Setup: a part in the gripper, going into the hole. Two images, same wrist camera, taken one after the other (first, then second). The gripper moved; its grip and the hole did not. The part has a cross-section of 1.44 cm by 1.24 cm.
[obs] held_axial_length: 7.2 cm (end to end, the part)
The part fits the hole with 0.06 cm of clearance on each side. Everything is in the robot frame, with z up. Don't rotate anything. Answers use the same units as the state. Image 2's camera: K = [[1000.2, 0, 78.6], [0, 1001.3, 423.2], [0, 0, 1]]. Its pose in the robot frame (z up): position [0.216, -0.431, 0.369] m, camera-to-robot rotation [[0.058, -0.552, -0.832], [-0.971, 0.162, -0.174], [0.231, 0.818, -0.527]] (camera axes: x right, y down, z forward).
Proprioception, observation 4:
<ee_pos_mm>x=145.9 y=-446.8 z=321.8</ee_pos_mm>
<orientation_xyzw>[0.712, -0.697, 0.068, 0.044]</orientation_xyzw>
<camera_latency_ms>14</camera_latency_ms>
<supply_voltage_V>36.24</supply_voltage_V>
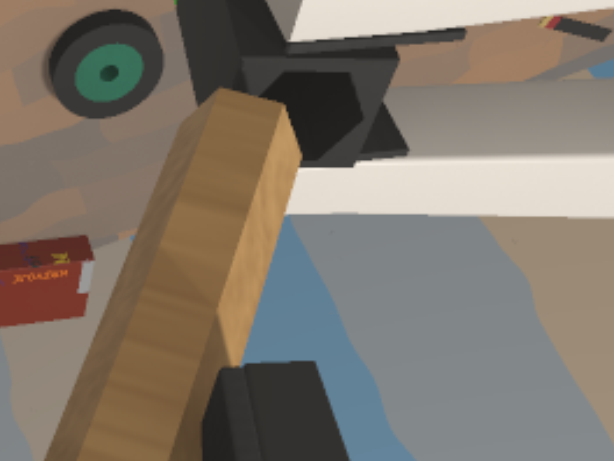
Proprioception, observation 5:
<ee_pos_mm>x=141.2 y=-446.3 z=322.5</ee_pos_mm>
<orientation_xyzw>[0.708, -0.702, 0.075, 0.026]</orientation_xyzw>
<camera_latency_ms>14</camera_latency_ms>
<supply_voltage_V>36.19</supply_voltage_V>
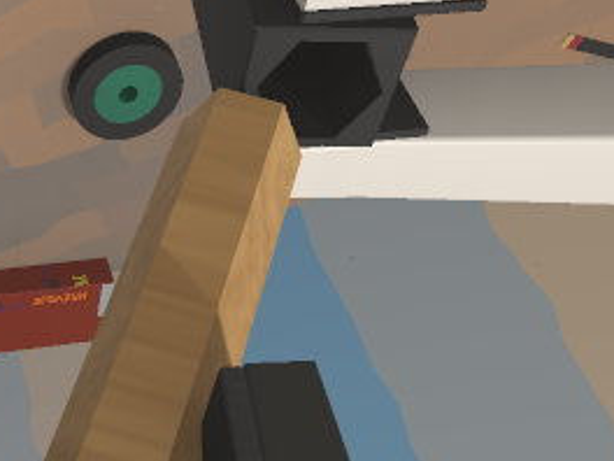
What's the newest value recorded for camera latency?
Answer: 14 ms
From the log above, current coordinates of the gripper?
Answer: x=141.2 y=-446.3 z=322.5
